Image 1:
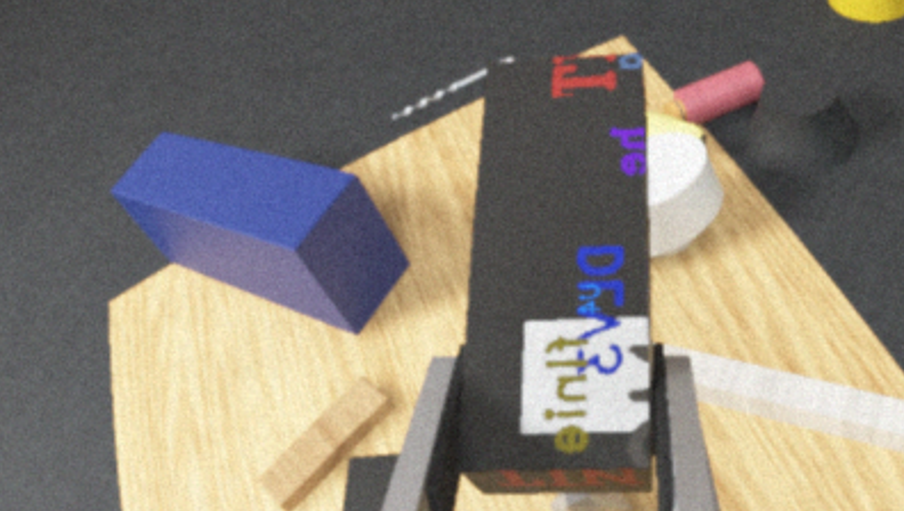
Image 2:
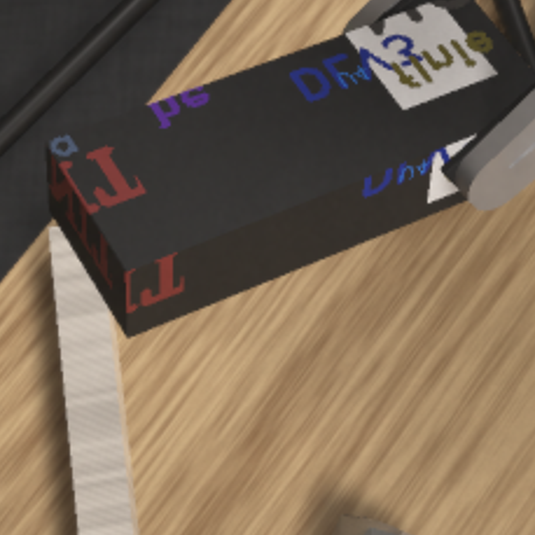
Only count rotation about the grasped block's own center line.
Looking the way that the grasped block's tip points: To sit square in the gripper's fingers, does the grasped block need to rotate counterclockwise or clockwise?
clockwise
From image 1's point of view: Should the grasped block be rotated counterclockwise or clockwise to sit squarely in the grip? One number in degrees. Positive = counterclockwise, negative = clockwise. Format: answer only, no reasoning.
-5
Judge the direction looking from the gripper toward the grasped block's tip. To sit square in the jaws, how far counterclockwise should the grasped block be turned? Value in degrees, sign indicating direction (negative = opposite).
-5
